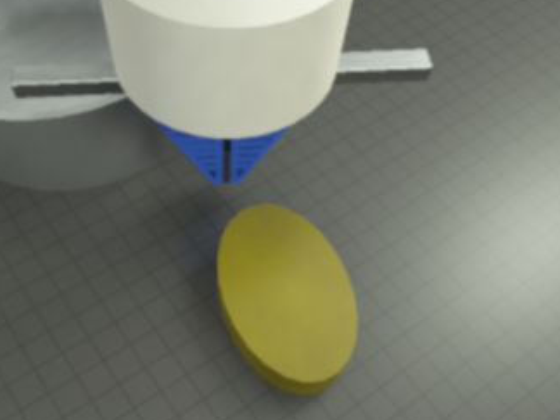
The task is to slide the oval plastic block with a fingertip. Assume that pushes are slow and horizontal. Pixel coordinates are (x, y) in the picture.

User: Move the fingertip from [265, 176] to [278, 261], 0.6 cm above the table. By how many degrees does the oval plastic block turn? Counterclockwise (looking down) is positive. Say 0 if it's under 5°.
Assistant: 0
